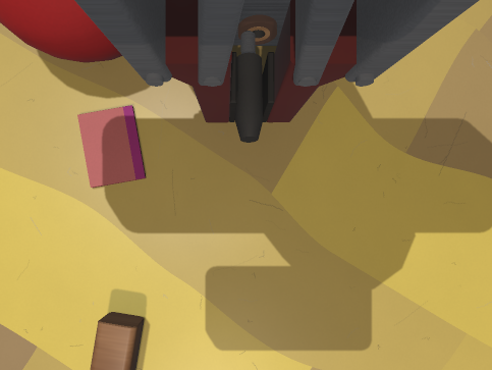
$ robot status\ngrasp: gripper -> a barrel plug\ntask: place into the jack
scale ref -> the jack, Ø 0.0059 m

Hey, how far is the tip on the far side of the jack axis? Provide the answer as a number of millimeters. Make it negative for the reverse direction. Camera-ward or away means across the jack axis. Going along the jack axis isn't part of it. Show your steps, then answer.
Tip at [248, 33], jack at [257, 34]
Gap along the axis ≈ 0.3 mm
Pushed straight in, it lands at [248, 33]
Its miss has a component of 1.6 px nearer to the camera
Scale that way ≈ 1.48 px/mm
Offset = 1.6 / 1.48 = 1.1 mm
Answer: -1.1
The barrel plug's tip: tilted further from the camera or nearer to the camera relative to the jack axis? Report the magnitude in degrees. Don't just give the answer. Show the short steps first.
If it were straight, the barrel plug would be seen about 60° from end-on
It's seen about 55° from end-on
Its tail end leans 60 - 55 = 5° nearer to the camera, so its tip points further from the camera
Answer: 5° further
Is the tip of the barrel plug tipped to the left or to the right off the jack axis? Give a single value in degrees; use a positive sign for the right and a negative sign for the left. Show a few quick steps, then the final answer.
Tip at [248, 33]
30 mm back along its center line: [248, 108]
If it were straight, that would be at [248, 111]
The difference has a component of 0.9 px to the right
At about 2.61 px/mm, that's 0.9 / 2.61 = 0.3 mm
Its tail end leans asin(0.3 / 30) = 1° that way, so its tip points to the left
Answer: -1
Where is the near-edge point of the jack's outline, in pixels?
[257, 29]
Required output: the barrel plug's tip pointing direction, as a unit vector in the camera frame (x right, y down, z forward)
[-0.01, -1.00, 0.09]
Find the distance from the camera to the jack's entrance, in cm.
14.9 cm
